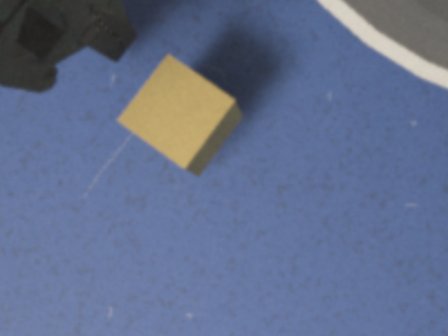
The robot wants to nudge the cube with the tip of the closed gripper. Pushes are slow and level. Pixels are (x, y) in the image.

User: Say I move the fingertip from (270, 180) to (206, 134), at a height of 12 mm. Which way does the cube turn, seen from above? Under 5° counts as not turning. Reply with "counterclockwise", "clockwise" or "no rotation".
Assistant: no rotation
